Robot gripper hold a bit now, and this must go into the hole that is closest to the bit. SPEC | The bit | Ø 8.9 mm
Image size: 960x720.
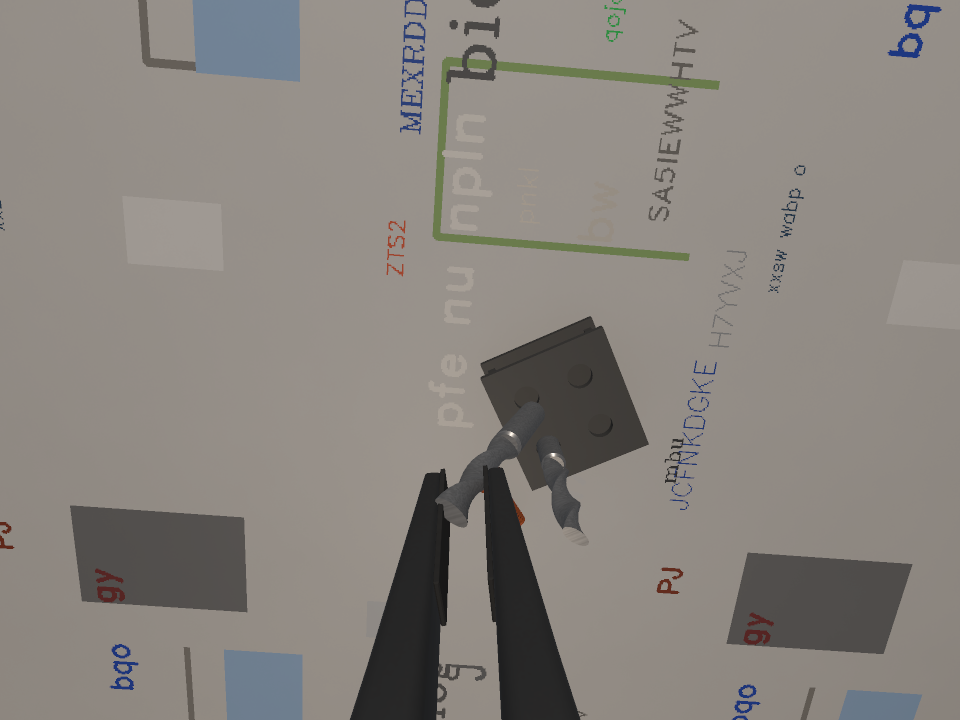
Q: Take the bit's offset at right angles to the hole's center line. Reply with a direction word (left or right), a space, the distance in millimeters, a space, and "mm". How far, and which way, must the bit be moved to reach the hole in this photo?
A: left 1 mm

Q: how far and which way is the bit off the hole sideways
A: 1 mm right

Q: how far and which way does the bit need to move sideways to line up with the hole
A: 1 mm left

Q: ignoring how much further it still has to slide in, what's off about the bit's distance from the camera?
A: it's too far

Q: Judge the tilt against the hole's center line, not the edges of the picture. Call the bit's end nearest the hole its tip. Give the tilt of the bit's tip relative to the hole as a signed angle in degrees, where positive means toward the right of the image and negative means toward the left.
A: +16°

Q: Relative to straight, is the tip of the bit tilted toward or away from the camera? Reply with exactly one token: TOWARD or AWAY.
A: AWAY
